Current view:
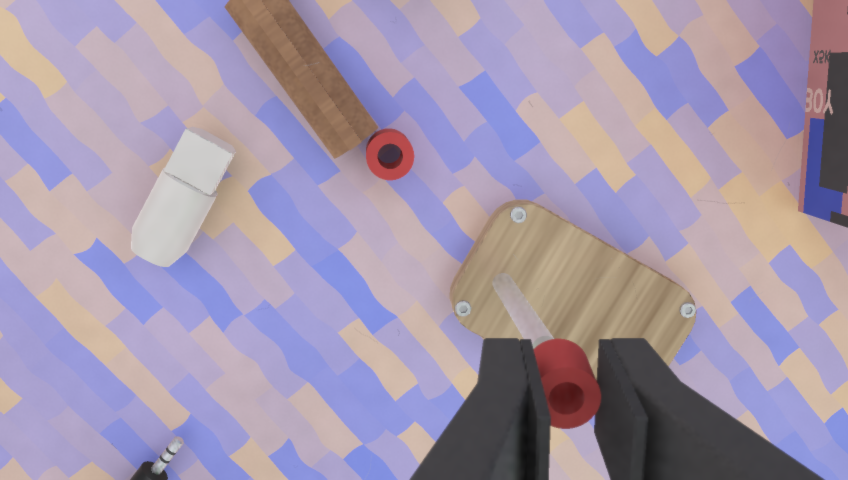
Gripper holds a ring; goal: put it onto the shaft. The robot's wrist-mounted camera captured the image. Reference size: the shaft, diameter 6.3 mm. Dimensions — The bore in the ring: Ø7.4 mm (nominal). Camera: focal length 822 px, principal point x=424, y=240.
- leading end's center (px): x=557, y=367
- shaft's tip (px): x=544, y=348
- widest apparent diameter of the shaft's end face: 26 px
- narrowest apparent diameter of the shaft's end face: 25 px
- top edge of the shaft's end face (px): x=545, y=335
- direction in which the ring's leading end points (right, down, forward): [0.03, -0.28, 0.96]
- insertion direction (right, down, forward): [-0.07, -0.21, 0.98]
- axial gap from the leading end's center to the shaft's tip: 12.5 mm
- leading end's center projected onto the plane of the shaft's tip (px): x=544, y=348
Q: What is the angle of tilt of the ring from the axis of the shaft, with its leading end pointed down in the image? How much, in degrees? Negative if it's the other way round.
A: -4
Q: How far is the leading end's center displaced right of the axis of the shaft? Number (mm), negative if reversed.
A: 0.0
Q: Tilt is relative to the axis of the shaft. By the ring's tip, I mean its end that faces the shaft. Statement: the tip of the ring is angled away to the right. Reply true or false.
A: true
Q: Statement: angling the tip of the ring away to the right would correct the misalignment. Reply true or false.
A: false
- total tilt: 7°
